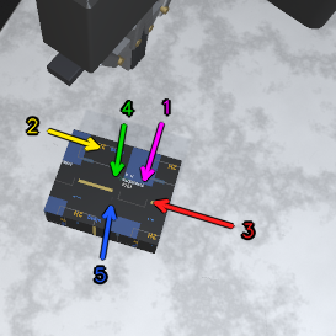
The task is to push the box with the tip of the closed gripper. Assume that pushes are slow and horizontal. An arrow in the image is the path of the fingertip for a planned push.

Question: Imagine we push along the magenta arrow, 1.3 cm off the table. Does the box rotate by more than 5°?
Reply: Yes

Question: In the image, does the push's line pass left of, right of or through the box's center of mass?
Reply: Right of it

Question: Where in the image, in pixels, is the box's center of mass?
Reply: (113, 191)

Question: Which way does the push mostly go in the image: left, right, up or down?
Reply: down

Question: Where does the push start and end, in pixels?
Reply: From (161, 124) to (144, 179)
